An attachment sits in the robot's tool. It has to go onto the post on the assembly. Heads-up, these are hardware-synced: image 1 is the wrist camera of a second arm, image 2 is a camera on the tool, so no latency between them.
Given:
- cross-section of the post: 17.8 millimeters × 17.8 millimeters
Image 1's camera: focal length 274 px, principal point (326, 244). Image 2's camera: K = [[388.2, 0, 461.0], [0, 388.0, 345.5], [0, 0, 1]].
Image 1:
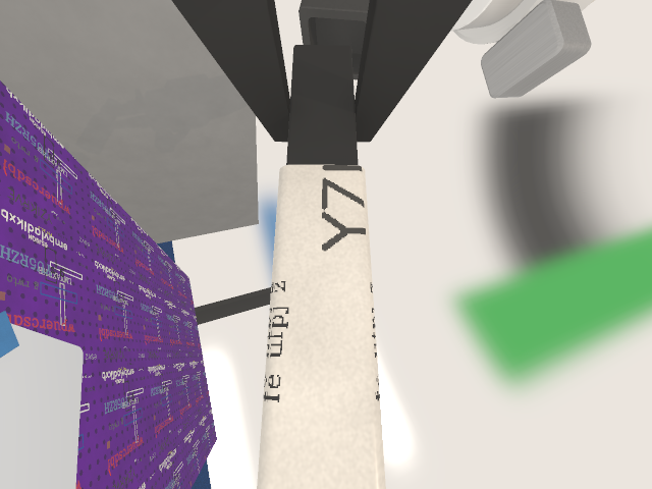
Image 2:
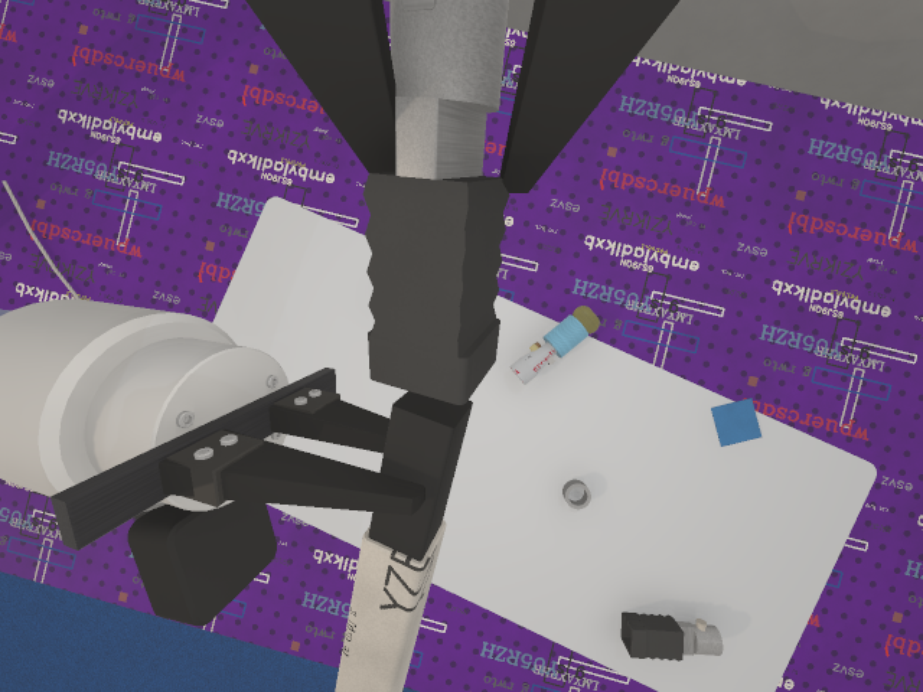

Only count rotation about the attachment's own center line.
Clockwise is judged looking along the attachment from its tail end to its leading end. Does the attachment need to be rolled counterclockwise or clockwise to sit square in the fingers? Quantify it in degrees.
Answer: 23° counterclockwise
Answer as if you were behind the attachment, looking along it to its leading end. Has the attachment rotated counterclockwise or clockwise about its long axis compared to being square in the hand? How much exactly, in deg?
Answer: 23° clockwise
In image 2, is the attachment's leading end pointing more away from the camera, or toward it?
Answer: Away
